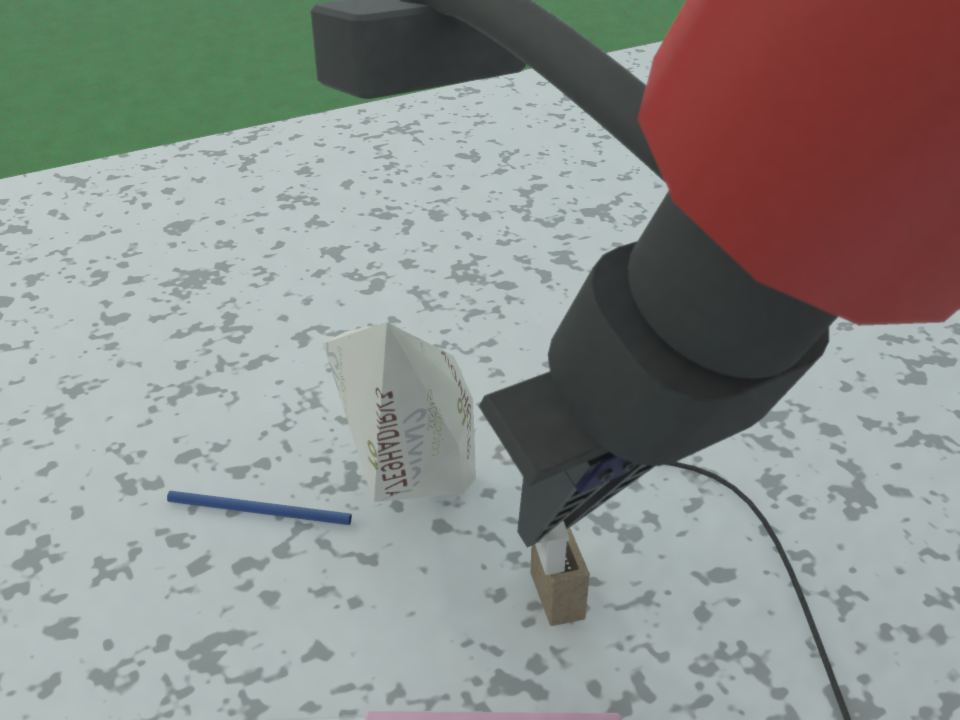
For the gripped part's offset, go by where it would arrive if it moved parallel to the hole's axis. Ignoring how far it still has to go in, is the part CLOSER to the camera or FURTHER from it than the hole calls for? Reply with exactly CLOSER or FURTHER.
CLOSER
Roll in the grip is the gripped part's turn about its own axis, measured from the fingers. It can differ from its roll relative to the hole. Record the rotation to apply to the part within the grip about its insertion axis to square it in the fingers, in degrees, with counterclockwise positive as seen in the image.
+21°
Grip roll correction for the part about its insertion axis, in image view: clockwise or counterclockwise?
counterclockwise
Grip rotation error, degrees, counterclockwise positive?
-21°
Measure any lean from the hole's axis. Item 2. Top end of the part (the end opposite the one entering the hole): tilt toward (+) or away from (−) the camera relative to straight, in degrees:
7°
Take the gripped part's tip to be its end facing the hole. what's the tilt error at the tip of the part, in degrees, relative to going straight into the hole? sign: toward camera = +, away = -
-7°
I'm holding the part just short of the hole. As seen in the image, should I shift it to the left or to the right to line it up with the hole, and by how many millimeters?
To the right, 4.3 mm
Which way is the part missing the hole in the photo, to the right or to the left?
It's missing it to the left.
